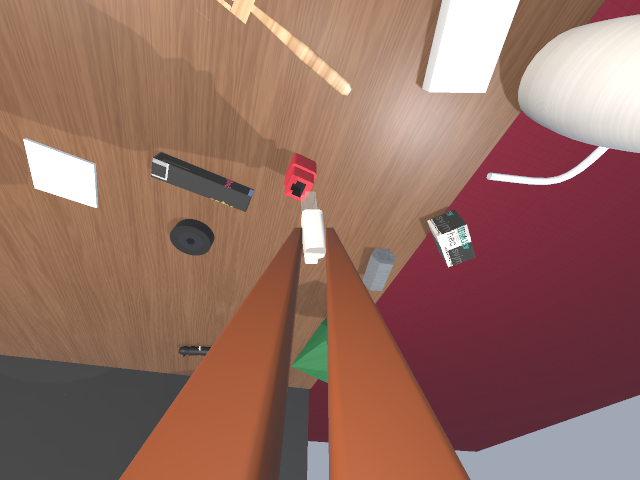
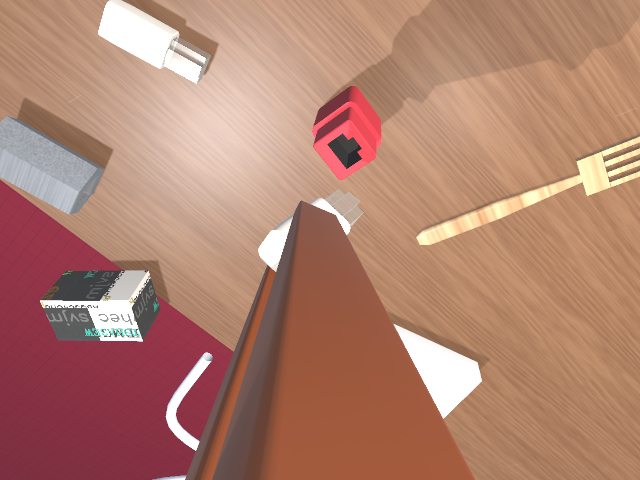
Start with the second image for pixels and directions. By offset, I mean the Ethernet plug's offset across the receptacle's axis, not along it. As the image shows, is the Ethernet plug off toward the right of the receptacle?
Yes
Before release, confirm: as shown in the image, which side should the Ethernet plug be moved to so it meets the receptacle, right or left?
Left
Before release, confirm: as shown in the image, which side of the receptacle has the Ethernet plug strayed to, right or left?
Right
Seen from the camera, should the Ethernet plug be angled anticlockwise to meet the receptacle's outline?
No
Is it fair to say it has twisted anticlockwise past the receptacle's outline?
Yes
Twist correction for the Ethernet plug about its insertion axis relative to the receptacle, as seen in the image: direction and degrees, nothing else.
clockwise 19°
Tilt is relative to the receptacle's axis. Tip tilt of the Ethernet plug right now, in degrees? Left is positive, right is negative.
-23°
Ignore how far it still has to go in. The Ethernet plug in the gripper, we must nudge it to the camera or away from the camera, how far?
To the camera, 10 mm.
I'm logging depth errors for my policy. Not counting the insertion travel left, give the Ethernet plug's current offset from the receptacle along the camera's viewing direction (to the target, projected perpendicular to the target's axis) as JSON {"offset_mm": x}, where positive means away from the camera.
{"offset_mm": 10}
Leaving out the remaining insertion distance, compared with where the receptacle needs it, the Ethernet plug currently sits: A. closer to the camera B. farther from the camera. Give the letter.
B
